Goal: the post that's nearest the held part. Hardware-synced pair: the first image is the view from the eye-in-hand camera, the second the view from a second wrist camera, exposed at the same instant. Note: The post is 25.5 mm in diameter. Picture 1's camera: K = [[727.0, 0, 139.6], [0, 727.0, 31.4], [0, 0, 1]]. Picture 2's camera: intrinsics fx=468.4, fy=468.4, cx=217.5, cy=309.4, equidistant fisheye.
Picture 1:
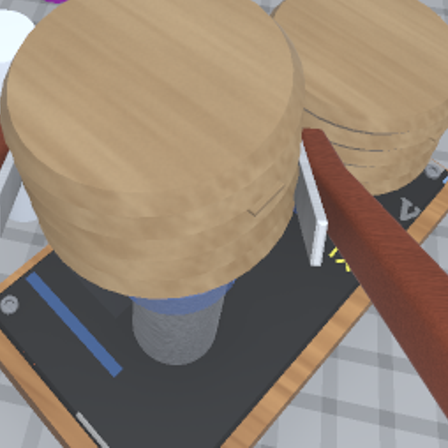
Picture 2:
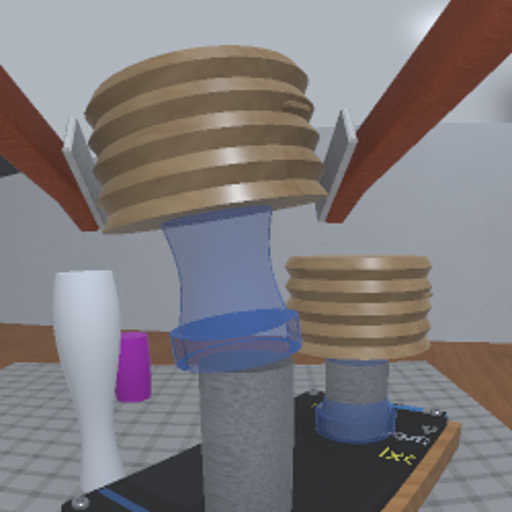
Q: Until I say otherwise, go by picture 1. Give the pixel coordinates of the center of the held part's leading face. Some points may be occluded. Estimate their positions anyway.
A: [176, 251]

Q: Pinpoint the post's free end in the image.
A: [183, 249]

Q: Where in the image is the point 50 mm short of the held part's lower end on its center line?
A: [157, 133]

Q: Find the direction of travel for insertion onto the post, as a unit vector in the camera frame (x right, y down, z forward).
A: [-0.02, 0.70, 0.71]

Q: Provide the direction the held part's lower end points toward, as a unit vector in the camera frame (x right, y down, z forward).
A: [0.11, 0.70, 0.71]

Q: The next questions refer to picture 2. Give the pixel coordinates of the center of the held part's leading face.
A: [238, 353]

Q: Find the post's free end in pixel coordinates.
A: [246, 360]

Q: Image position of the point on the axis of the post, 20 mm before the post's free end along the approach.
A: [244, 284]

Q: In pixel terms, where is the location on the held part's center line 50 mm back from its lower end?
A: [207, 161]

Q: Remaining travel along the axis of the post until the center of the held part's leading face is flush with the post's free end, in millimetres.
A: 2.3 mm

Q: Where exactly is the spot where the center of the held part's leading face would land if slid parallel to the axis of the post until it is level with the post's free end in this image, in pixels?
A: [238, 362]

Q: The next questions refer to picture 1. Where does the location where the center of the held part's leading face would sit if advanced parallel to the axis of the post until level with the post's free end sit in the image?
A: [175, 255]

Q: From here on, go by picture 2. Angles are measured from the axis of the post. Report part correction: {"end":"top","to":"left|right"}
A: {"end":"top","to":"right"}

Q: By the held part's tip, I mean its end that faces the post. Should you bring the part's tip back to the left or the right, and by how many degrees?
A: The left, 7°

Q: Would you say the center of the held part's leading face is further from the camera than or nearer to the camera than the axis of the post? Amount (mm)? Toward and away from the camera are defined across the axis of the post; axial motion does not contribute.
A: Nearer, 1.8 mm

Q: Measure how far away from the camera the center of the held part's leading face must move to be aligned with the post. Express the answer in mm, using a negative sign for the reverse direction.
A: 1.8

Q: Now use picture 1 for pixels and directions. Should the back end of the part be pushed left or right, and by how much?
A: Right, 7°
